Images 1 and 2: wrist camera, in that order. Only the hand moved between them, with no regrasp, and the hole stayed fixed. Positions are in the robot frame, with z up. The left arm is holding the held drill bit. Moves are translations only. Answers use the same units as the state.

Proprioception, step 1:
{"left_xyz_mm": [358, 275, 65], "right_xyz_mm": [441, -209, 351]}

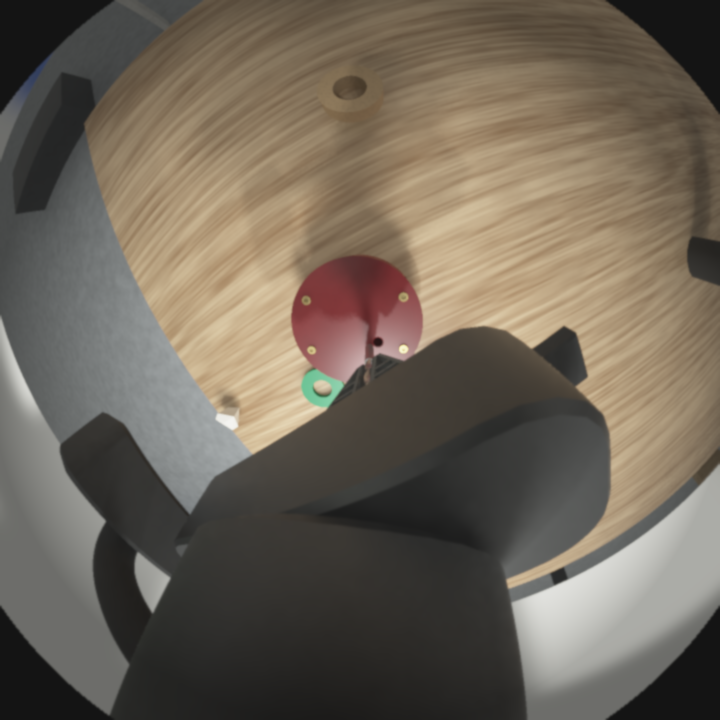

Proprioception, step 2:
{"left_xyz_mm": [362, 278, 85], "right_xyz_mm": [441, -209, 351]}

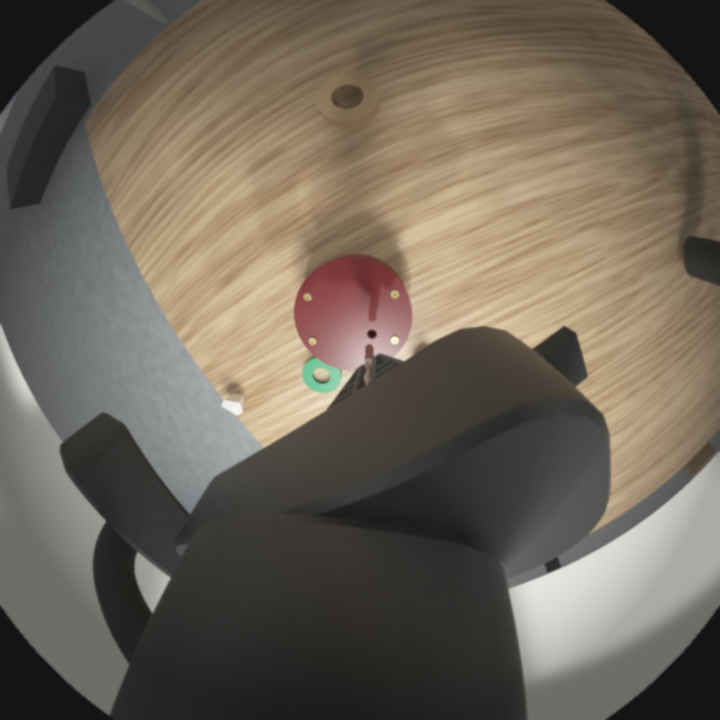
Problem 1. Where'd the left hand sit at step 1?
[358, 275, 65]
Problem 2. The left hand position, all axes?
[362, 278, 85]
